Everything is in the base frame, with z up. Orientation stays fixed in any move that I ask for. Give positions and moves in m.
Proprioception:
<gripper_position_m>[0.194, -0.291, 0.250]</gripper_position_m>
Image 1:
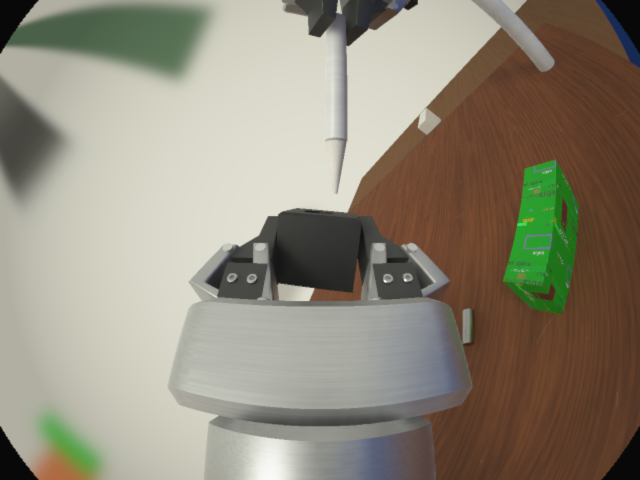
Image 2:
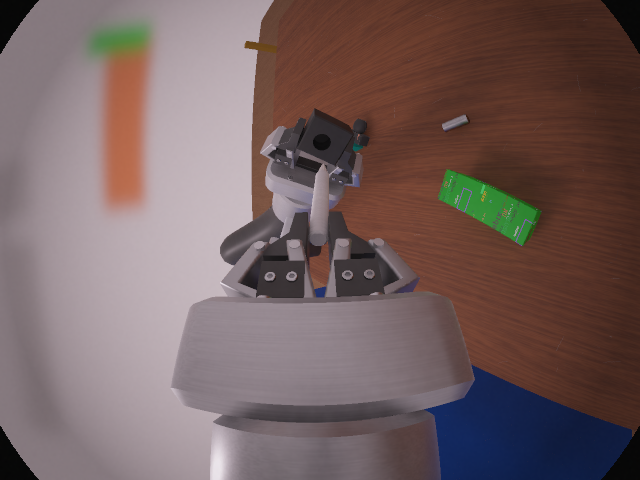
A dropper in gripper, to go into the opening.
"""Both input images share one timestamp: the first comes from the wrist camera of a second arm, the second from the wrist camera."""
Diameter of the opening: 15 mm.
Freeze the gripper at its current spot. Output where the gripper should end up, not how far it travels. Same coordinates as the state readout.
[0.194, -0.291, 0.250]
